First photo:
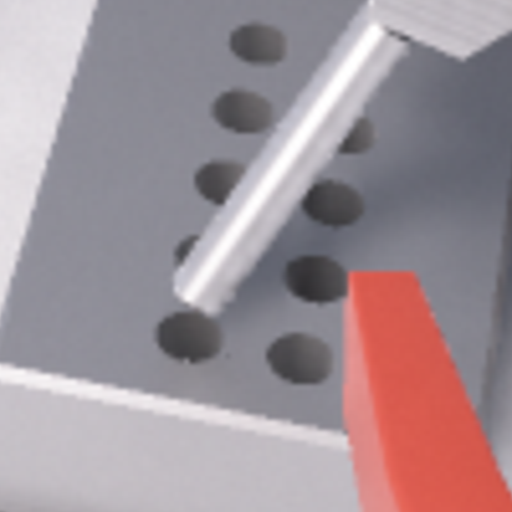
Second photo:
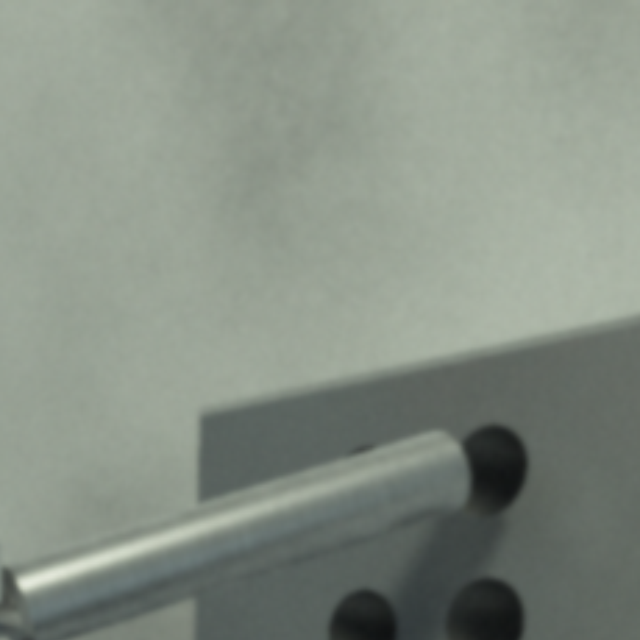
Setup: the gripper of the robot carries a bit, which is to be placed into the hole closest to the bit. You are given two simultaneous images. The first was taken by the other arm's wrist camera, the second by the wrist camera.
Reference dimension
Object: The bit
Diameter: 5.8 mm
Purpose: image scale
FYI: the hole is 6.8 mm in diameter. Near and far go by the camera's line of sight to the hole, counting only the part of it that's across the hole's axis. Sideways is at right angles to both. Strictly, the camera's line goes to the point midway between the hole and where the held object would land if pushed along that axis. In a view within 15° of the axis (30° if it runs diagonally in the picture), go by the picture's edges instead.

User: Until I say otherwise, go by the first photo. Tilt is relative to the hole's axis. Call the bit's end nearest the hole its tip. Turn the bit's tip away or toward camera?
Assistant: away

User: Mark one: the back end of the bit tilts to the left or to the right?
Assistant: right

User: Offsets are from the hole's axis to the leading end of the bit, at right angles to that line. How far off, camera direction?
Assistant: 0.6 mm too far from the camera.

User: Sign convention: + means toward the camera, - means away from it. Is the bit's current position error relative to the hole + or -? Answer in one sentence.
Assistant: The error is -.

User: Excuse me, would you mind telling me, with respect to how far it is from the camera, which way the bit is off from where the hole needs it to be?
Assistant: Too far from the camera
